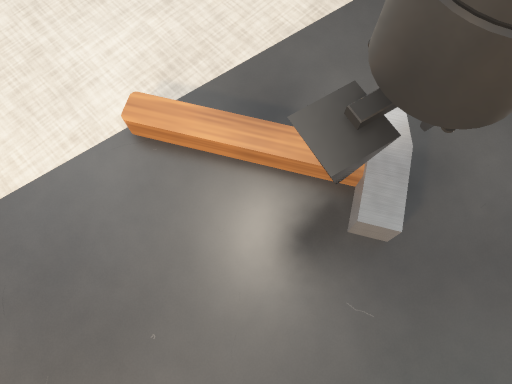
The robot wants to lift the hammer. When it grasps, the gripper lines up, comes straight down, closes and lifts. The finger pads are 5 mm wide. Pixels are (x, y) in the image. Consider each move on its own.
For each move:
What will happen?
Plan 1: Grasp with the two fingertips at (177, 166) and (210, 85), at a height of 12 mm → It swings in the fingers, since they grip too far from its center of mass.
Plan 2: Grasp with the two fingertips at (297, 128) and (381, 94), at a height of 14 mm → A finger hits the hammer on the way in.
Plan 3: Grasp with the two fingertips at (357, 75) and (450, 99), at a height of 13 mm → The fingers miss it, and close on air.
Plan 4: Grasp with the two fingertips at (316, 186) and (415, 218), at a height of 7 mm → It's held firmly, and lifts cleanly.
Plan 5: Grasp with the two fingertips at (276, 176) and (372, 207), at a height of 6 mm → A finger hits the hammer on the way in.
